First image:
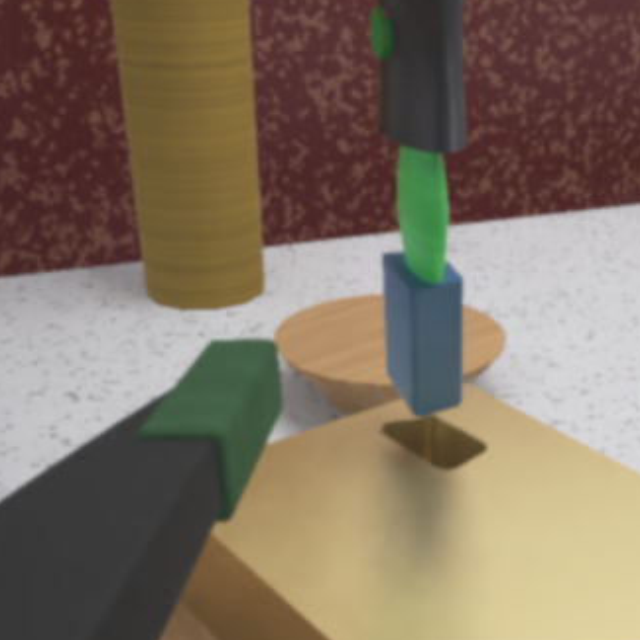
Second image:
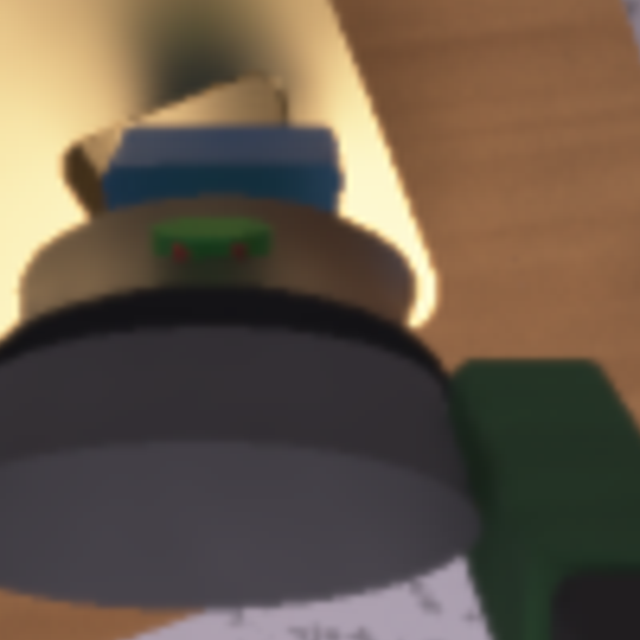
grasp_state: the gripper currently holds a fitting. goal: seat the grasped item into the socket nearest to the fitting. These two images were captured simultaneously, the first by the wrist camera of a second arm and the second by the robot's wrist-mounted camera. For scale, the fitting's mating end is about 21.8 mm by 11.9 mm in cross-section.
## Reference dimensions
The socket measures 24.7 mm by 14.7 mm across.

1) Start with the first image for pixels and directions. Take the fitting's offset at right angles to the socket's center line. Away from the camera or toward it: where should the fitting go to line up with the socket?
Toward it
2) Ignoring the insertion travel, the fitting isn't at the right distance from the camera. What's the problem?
It's too far from the camera.
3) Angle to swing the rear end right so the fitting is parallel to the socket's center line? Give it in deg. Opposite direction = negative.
1.5
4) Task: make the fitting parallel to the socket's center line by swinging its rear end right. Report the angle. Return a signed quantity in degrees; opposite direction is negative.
1.5
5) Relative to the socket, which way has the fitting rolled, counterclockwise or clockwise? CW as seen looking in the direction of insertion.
Clockwise
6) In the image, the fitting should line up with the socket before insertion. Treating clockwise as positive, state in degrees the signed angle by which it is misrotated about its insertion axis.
+20.3°
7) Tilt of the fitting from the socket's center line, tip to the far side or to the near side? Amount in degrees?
2.7° to the far side
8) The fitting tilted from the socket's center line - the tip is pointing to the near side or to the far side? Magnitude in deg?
2.7° to the far side
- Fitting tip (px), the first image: (425, 391)
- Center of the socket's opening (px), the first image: (435, 439)
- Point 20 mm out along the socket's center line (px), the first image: (436, 355)
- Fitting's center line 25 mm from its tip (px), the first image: (423, 284)
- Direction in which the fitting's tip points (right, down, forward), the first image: [0.01, 0.85, 0.53]
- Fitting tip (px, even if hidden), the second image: (229, 180)
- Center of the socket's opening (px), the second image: (188, 173)
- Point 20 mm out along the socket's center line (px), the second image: (188, 212)
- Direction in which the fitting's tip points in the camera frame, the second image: [0.06, -0.35, 0.94]
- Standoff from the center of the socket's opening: 9.8 mm
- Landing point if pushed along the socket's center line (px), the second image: (227, 162)
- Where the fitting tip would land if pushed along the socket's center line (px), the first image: (424, 431)
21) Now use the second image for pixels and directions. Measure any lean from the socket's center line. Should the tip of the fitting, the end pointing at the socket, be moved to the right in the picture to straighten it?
No
